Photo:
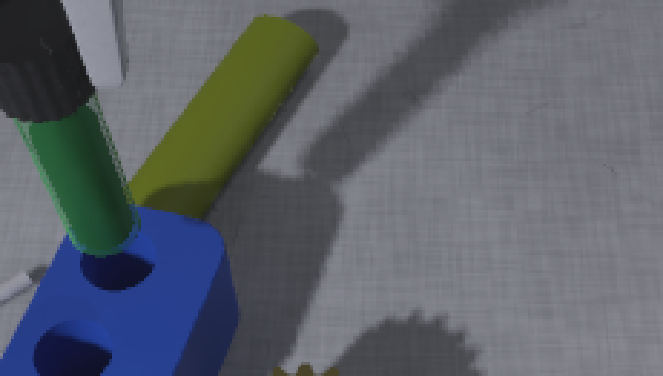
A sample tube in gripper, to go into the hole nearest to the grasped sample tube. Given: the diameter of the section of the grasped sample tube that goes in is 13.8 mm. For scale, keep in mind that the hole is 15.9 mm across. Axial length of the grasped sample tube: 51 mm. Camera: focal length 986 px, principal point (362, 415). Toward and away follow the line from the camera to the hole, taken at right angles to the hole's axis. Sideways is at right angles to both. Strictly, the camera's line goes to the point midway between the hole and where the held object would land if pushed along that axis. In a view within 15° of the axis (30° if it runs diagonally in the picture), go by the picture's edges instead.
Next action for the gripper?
Shift the sample tube 5.3 mm further from the camera. Then slide it straight in.
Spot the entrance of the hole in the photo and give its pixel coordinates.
(118, 259)
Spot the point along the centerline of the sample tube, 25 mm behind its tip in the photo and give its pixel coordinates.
(69, 140)
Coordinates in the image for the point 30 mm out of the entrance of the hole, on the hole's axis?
(79, 161)
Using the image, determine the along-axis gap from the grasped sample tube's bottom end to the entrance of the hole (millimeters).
16.4
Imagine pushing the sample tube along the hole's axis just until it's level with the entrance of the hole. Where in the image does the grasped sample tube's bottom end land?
(125, 279)
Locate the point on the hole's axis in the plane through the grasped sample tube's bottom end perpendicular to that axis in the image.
(98, 209)
